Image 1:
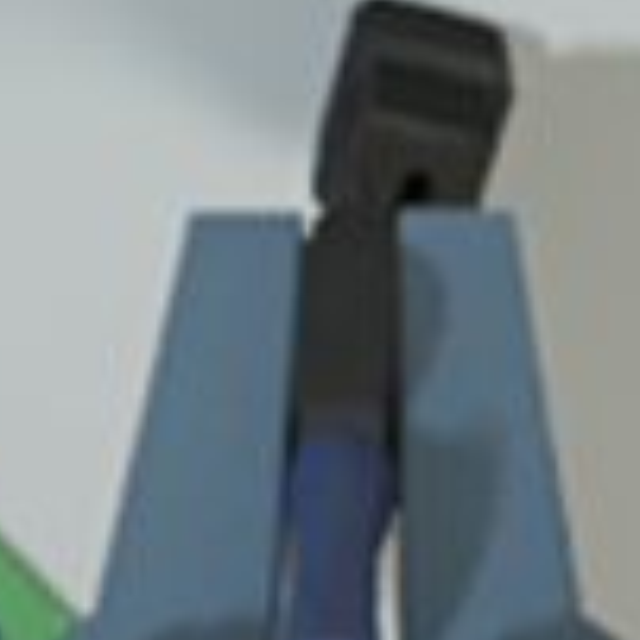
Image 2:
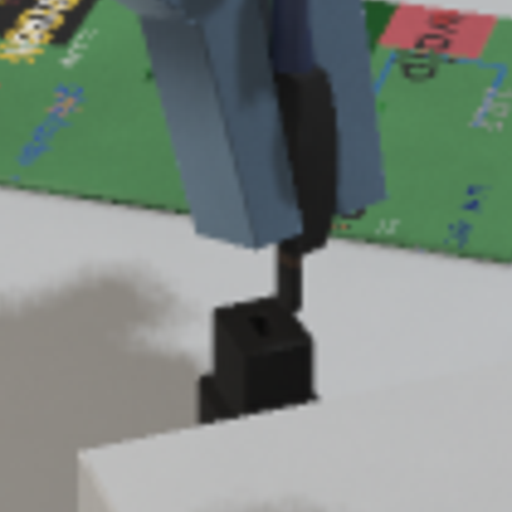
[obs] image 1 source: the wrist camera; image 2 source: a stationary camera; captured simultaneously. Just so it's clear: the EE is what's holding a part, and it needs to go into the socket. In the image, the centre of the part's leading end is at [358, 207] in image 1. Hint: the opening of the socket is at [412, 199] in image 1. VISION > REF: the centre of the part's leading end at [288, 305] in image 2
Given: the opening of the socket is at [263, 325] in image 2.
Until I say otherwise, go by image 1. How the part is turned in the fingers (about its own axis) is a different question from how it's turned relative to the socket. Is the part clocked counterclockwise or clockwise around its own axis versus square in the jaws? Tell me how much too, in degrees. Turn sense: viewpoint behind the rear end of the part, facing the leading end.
Unclear from this view: probably between 10° clockwise and 18° counterclockwise. I'd look again from closer, or from another side.
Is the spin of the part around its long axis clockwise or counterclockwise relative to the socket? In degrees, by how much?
Can't tell exactly from this view: somewhere between 8° counterclockwise and 36° counterclockwise. I'd look again from closer, or from another side.
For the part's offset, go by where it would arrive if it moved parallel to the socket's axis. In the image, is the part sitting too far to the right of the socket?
No
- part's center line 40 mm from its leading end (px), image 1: [338, 538]
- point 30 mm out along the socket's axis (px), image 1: [414, 419]
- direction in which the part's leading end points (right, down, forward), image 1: [0.00, -0.28, 0.96]
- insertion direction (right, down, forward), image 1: [0.00, -0.28, 0.96]
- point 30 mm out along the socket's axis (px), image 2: [263, 117]
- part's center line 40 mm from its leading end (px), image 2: [290, 24]
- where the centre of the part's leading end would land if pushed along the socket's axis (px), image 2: [288, 315]
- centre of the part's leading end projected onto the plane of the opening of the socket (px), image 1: [358, 198]
